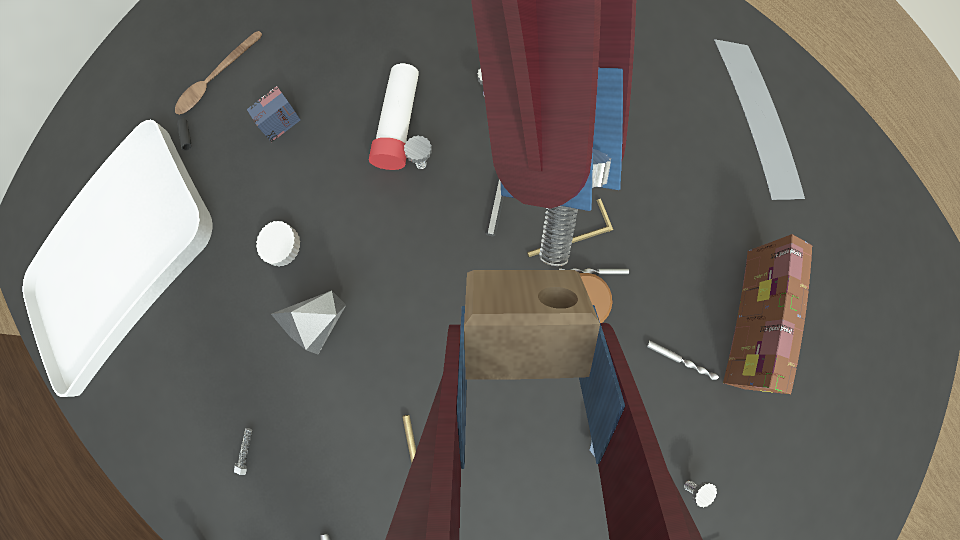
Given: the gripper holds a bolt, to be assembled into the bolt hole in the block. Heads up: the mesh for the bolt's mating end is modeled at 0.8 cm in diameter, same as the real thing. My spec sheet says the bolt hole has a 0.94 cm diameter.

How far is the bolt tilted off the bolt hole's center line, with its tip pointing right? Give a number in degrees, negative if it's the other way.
-4.3
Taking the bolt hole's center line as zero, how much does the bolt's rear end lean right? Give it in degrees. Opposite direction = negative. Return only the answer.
+4.3
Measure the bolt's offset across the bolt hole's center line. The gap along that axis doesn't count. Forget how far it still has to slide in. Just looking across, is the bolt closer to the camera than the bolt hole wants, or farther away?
farther away
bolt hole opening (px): (558, 297)
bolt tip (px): (553, 259)
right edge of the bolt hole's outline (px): (577, 299)
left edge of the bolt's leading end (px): (539, 256)
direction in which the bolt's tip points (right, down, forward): [-0.07, 0.85, 0.52]
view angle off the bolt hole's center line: 58.1°
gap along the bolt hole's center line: 2.2 mm
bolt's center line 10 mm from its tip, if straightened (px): (556, 223)
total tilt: 4.6°
